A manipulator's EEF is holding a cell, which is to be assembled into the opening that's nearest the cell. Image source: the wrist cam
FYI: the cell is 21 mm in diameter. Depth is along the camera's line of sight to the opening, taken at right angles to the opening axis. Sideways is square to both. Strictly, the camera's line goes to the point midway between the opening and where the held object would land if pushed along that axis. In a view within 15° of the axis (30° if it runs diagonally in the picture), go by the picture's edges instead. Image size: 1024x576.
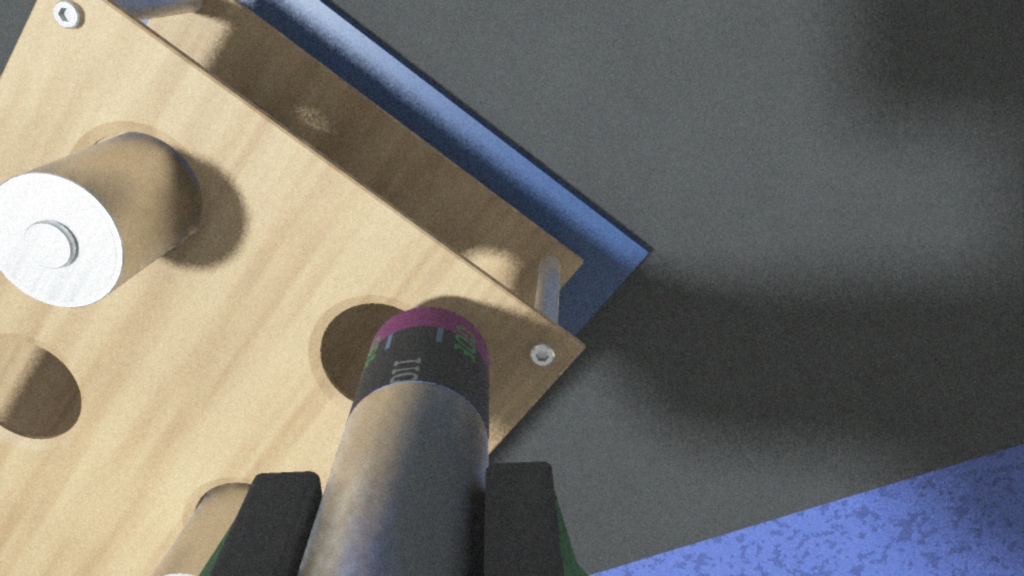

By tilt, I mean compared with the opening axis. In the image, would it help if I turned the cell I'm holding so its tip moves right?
Yes

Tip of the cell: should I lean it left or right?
Right.

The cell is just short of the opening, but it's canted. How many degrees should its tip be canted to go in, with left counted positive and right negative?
-5°

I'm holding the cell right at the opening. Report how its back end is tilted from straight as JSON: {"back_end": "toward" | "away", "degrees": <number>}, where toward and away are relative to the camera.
{"back_end": "toward", "degrees": 2}

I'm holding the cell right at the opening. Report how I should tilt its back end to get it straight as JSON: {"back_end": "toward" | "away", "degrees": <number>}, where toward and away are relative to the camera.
{"back_end": "away", "degrees": 2}

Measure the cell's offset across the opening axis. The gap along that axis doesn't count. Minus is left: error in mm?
8.6 mm

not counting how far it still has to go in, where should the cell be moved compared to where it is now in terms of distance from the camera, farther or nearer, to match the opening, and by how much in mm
farther, 8.0 mm
